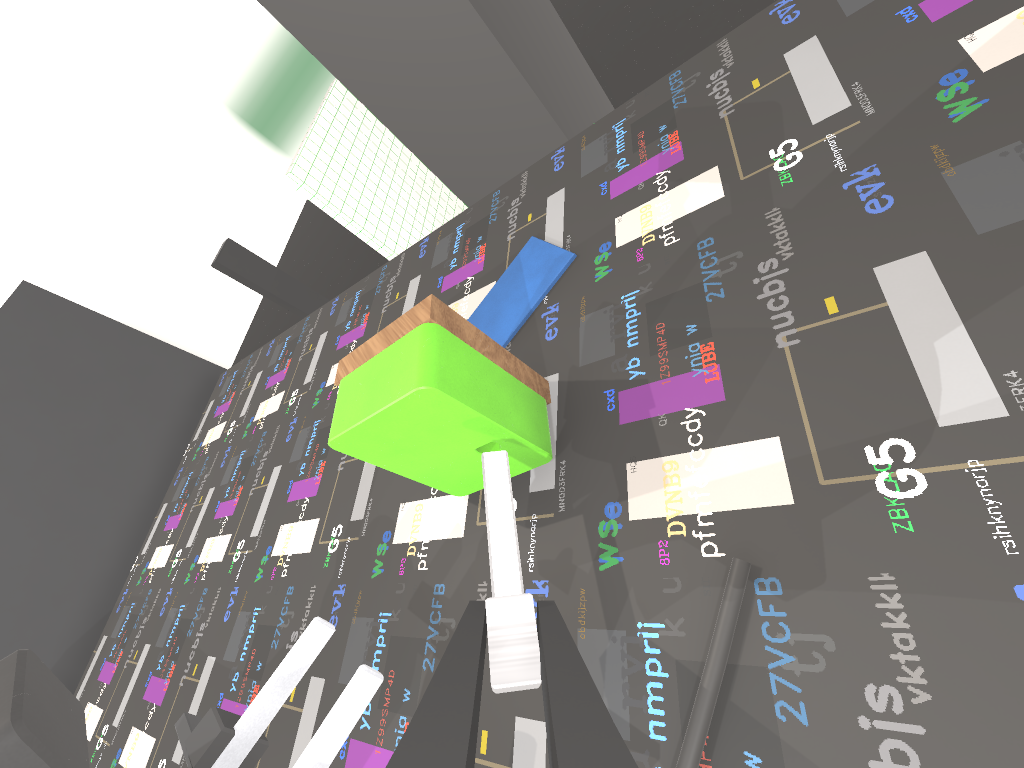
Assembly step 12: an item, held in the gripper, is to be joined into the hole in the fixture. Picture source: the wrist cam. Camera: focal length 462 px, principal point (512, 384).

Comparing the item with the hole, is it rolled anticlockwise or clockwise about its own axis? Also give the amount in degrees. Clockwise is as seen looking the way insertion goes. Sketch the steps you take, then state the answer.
Across its tip, its midline runs from (481, 456) to (507, 453)
Matched to the hole, that would run from (484, 460) to (504, 449)
So it's rolled about 39° clockwise
Answer: 39° clockwise

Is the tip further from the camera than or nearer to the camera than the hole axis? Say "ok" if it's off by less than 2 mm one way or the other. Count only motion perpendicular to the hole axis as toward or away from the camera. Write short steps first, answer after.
Tip at (494, 455), hole at (488, 448)
Gap along the axis ≈ 9.6 mm
Pushed straight in, it lands at (493, 436)
Its miss has a component of 12.0 px nearer to the camera
Scale that way ≈ 1.05 px/mm
Offset = 12.0 / 1.05 = 11.4 mm
Answer: Nearer

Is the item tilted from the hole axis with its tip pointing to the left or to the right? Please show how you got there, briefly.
Tip at (494, 455)
50 mm back along its center line: (505, 571)
If it were straight, that would be at (499, 573)
The difference has a component of 6.9 px to the right
At about 2.64 px/mm, that's 6.9 / 2.64 = 2.6 mm
Its tail end leans asin(2.6 / 50) = 3° that way, so its tip points to the left
Answer: Left

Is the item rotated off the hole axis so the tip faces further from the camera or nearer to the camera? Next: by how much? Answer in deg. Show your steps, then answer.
Tip at (494, 455)
50 mm back along its center line: (505, 571)
If it were straight, that would be at (499, 573)
The difference has a component of 1.4 px nearer to the camera
At about 0.7 px/mm, that's 1.4 / 0.7 = 2.0 mm
Its tail end leans asin(2.0 / 50) = 2° that way, so its tip points further from the camera
Answer: 2° further
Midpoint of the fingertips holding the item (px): (511, 617)
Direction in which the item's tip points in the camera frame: [-0.11, -0.78, 0.62]
